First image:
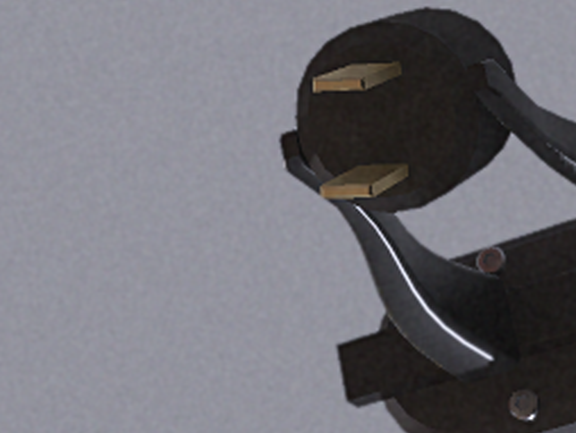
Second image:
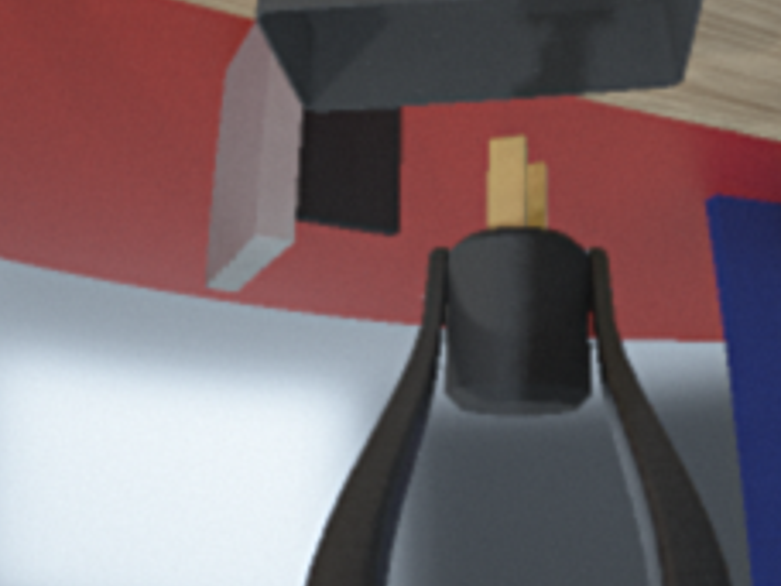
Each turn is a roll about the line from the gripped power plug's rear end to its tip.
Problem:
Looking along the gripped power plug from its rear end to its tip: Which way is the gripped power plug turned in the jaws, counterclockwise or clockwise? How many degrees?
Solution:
Counterclockwise, 17°

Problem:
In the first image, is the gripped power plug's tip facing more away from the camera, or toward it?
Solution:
Toward

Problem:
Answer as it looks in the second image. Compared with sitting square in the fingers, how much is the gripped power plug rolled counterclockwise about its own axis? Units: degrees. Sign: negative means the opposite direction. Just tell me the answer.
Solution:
17

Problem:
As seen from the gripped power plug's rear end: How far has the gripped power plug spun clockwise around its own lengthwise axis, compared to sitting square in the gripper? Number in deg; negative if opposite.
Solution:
-17

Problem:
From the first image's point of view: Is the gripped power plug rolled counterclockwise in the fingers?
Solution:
No
